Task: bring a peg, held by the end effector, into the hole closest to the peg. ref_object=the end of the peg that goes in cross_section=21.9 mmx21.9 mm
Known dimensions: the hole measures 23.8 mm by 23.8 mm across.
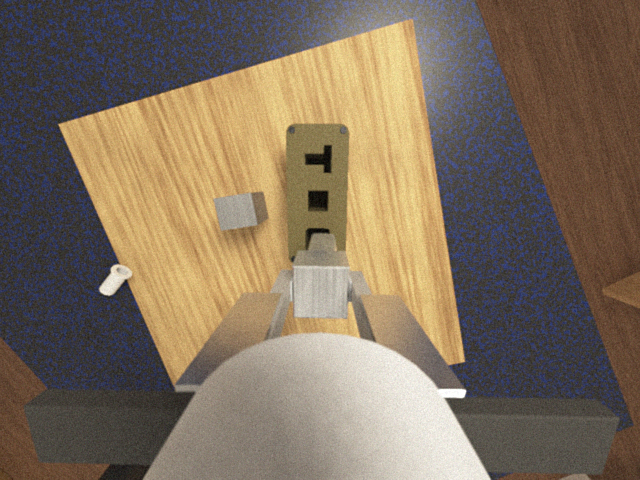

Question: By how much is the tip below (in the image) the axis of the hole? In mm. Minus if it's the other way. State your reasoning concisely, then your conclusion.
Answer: Tip at x=322, y=244, hole at x=317, y=240
Gap along the axis ≈ 10.0 mm
Pushed straight in, it lands at x=322, y=242
Its miss has a component of 2.4 px toward the bottom of the picture
Scale that way ≈ 1.0 px/mm
Offset = 2.4 / 1.0 = 2.4 mm
Answer: 2.4

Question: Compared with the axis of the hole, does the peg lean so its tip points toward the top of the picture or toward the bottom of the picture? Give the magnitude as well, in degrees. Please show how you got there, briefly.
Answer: Tip at x=322, y=244
50 mm back along its center line: x=322, y=261
If it were straight, that would be at x=323, y=259
The difference has a component of 1.8 px toward the bottom of the picture
At about 1.27 px/mm, that's 1.8 / 1.27 = 1.4 mm
Its rear end leans asin(1.4 / 50) = 2° that way, so its tip points toward the top of the picture
Answer: Up, 2°
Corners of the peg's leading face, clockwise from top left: x=312, y=234, x=334, y=234, x=333, y=255, x=312, y=255
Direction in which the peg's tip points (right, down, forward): [0.02, -0.25, 0.97]
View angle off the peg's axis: 14°
